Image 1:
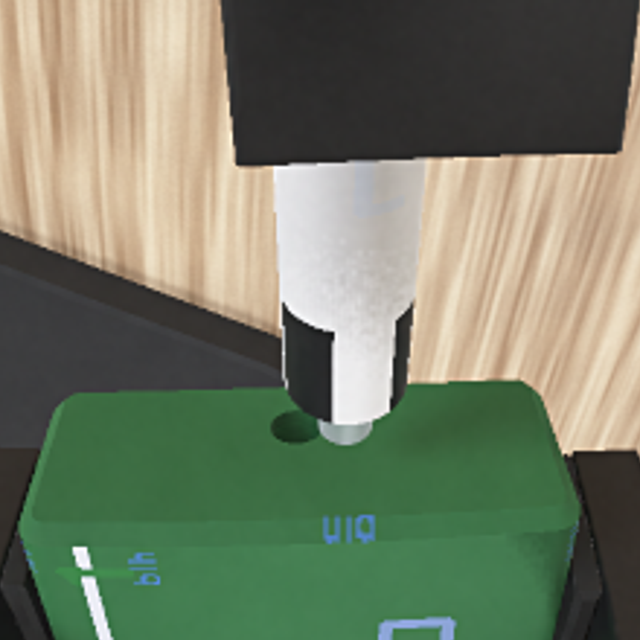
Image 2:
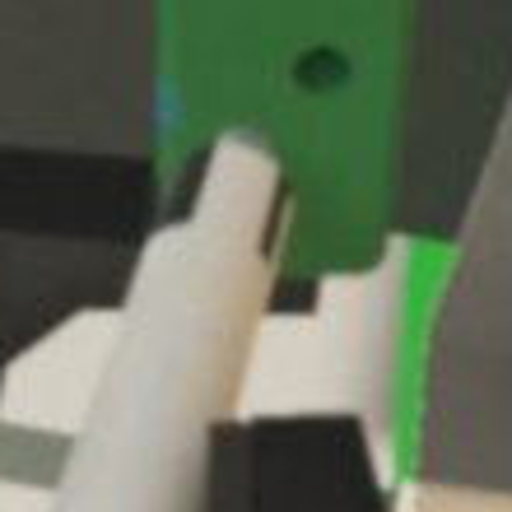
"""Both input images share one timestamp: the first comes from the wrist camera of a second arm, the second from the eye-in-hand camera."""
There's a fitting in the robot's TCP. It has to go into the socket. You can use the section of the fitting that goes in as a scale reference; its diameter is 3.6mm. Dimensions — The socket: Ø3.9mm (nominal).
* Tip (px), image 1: (345, 424)
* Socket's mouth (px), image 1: (296, 426)
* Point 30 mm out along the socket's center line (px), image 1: (280, 8)
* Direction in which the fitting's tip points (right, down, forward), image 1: [-0.01, 0.71, 0.71]
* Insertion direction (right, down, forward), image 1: [0.00, 0.85, 0.53]
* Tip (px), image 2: (245, 148)
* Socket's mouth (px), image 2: (322, 71)
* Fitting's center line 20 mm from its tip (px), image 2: (177, 364)
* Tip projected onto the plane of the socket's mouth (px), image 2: (243, 111)
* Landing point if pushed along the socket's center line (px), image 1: (345, 471)

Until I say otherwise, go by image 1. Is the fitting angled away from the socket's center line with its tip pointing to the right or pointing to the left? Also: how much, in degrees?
0.5 degrees left

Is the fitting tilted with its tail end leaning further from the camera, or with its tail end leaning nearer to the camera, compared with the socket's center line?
Nearer

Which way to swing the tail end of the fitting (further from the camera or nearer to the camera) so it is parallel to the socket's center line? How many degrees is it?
13.1 degrees further

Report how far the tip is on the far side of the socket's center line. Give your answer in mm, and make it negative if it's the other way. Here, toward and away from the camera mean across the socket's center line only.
-5

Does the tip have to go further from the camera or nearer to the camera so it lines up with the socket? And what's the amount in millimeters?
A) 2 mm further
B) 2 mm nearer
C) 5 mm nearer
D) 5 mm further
D
